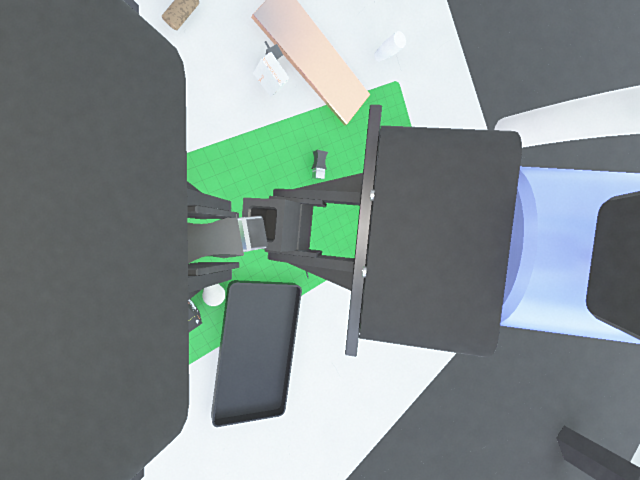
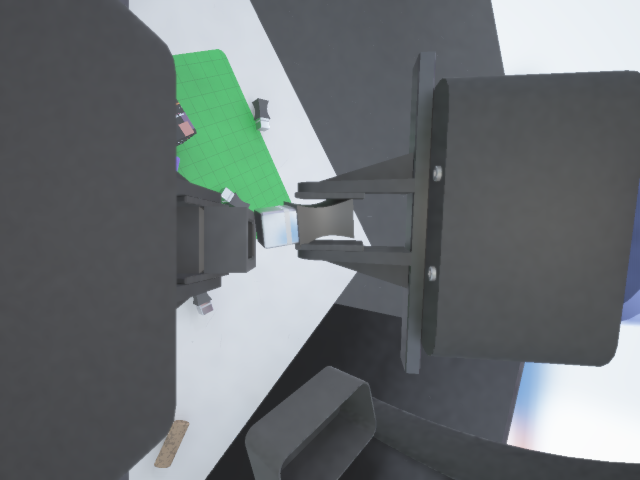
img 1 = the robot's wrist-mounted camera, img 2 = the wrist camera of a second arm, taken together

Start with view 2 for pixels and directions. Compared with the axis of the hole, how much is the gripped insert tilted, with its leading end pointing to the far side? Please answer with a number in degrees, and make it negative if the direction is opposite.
-18.5
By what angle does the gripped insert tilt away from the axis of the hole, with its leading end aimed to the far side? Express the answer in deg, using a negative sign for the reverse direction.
-18.5
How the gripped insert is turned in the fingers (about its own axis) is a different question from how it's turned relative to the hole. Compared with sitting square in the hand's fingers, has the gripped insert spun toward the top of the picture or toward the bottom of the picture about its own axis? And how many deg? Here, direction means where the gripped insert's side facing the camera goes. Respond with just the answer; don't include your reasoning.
Down, 6.1°
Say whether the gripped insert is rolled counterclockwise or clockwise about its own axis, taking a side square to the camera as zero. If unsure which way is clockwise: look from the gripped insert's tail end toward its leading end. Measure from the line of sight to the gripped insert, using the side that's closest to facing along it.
Counterclockwise
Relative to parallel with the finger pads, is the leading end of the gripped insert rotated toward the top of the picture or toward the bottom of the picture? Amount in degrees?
Down, 7.1°
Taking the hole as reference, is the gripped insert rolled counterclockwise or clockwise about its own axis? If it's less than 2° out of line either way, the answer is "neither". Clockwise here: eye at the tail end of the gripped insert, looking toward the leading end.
Counterclockwise
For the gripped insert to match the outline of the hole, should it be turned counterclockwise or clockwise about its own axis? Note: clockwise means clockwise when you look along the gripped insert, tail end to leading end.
Clockwise
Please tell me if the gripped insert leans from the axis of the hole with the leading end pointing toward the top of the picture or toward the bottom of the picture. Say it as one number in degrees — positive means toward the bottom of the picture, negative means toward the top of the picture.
+8.8
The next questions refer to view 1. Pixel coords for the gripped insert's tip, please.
(256, 233)
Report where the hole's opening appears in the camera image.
(261, 223)
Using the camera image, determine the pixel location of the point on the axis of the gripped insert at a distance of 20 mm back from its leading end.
(215, 239)
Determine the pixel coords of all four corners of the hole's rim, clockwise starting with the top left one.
(250, 207), (275, 208), (273, 240), (247, 237)
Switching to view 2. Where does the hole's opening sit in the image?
(251, 240)
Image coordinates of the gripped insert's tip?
(259, 228)
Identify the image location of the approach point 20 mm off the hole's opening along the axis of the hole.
(302, 240)
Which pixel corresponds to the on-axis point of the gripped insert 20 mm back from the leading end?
(306, 221)
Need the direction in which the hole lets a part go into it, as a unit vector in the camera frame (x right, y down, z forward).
[-1.00, 0.00, -0.07]
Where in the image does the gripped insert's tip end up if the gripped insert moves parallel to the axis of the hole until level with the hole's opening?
(251, 228)
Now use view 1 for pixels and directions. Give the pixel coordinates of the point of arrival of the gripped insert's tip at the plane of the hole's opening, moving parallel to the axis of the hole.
(260, 233)
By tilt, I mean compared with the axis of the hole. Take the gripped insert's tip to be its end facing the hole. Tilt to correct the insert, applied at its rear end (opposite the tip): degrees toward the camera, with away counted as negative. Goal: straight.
18.8°
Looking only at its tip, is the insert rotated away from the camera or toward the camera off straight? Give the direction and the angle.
Toward the camera, 18.8°
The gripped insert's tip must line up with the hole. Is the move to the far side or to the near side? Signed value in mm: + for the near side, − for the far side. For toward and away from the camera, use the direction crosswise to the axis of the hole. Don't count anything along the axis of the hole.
0
